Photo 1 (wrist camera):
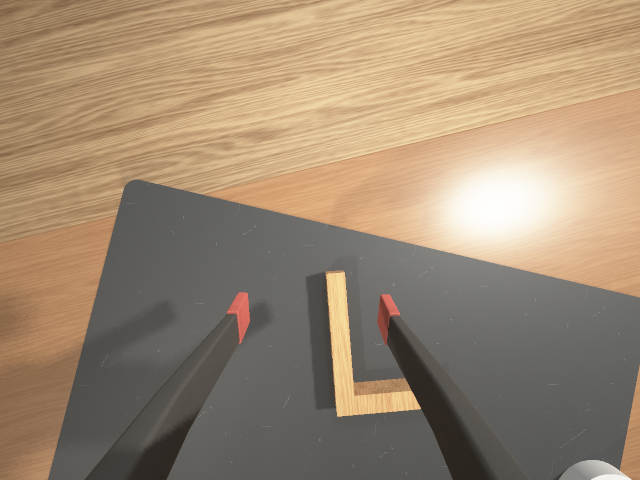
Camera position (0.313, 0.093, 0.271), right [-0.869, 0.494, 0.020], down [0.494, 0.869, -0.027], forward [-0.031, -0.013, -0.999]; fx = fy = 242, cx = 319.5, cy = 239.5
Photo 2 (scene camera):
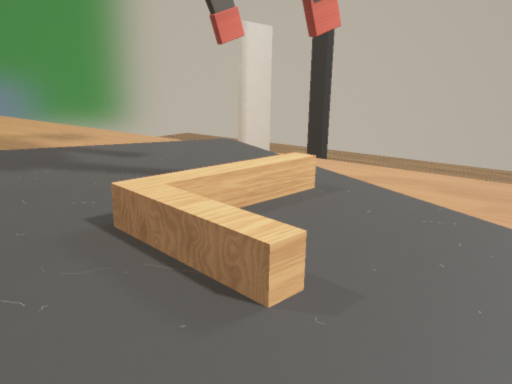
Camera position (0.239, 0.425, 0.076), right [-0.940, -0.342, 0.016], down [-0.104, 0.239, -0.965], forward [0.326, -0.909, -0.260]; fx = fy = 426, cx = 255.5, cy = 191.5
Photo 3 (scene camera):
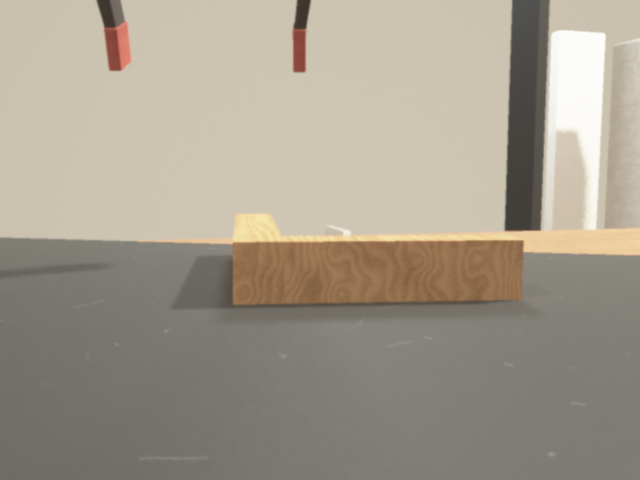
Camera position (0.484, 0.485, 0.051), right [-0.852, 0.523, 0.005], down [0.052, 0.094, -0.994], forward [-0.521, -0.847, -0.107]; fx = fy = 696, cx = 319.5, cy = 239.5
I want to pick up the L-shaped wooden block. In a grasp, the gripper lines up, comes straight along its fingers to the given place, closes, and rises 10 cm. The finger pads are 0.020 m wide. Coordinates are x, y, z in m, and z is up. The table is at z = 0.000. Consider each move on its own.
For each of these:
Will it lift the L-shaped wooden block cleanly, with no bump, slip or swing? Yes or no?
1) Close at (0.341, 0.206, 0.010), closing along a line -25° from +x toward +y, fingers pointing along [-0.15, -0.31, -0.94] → Yes
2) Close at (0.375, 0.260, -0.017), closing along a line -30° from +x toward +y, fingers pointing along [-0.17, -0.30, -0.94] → No
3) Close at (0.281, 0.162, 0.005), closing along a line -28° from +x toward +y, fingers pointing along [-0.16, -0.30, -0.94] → No
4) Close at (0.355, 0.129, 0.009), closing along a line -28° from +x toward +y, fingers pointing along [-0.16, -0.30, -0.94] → No
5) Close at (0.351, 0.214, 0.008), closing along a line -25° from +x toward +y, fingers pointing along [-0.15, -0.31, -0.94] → Yes
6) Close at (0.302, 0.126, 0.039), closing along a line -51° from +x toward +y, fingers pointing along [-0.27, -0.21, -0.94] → No
